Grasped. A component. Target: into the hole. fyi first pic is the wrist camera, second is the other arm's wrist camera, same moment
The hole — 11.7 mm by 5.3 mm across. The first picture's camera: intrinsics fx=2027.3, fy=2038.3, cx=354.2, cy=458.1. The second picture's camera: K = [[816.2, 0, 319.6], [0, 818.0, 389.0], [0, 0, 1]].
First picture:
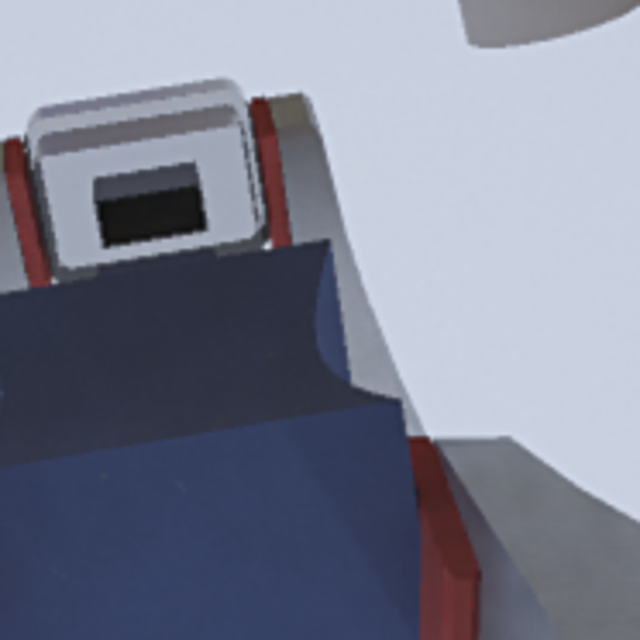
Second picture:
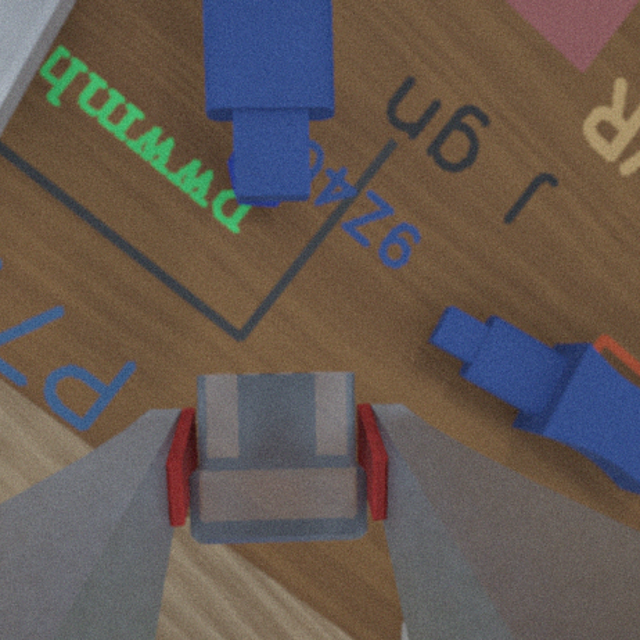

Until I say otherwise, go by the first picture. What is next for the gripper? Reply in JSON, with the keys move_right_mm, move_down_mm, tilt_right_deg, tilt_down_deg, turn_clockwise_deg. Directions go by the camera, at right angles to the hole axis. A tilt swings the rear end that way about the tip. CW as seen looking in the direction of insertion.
{"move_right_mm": -0.2, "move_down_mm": -0.1, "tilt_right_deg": 0, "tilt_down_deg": 0, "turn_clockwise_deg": 0}
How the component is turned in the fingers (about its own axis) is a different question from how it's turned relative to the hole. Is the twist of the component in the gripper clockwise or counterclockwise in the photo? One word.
counterclockwise
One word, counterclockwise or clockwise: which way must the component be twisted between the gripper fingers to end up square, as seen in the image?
clockwise
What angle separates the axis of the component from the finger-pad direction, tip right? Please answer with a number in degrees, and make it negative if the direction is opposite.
-2
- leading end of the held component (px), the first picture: [160, 279]
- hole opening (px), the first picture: [151, 216]
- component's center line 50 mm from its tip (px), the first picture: [177, 453]
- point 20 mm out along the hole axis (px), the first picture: [156, 261]
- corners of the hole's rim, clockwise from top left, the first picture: [93, 201], [201, 184], [209, 231], [102, 249]
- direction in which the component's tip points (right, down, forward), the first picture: [-0.11, -0.33, 0.94]
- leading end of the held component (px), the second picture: [273, 198]
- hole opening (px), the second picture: [275, 373]
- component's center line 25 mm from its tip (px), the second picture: [268, 31]
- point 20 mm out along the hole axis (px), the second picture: [273, 241]
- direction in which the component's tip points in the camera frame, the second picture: [0.03, 1.00, 0.03]
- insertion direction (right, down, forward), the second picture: [0.02, 1.00, 0.03]
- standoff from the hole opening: 26.6 mm
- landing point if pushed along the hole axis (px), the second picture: [276, 373]
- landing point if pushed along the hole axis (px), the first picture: [153, 217]
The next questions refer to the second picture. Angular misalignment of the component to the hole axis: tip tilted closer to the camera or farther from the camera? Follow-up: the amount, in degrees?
0 degrees
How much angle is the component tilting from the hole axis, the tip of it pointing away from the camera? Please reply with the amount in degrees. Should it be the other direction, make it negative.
0
